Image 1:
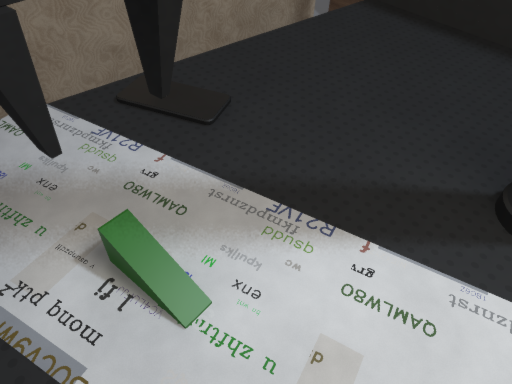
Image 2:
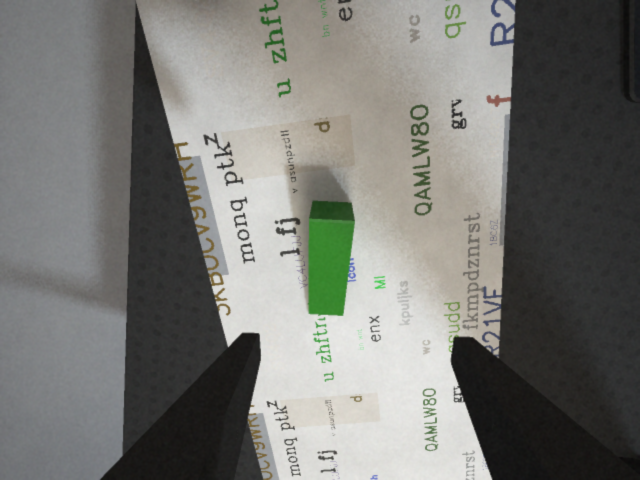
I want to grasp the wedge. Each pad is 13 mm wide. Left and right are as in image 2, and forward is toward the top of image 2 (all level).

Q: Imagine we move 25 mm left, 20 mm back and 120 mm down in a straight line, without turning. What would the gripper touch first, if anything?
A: Nothing
